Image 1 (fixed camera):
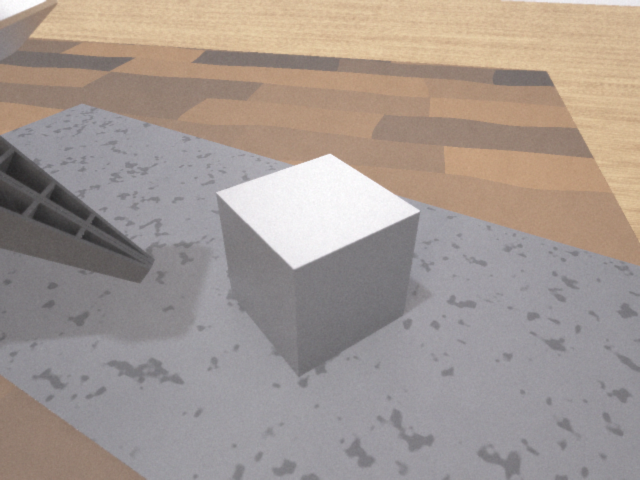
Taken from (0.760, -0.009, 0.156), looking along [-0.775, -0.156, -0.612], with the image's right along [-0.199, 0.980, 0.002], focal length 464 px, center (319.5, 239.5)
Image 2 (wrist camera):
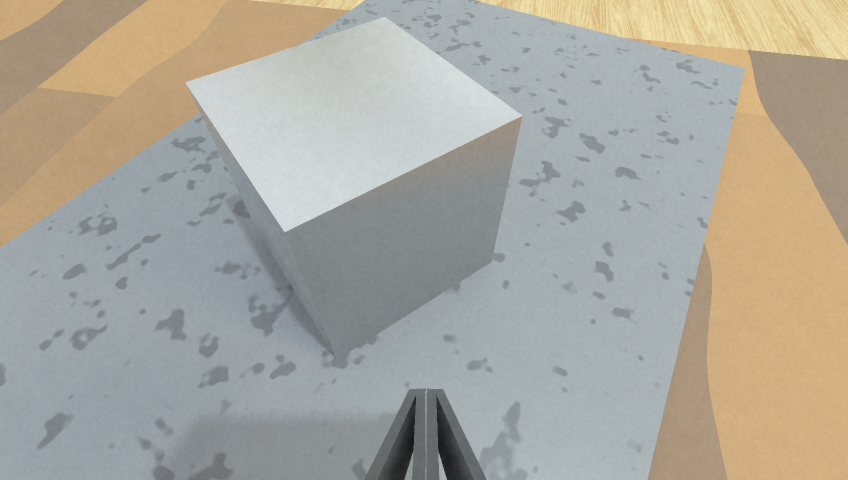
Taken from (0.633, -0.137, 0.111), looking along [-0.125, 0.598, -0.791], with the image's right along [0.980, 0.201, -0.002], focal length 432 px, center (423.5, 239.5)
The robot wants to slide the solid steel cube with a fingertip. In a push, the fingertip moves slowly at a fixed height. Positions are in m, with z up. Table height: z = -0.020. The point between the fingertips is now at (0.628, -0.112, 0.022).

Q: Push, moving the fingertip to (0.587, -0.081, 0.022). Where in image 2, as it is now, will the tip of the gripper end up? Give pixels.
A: (295, 254)

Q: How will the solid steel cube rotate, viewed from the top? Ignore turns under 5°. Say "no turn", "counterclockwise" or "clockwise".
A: clockwise
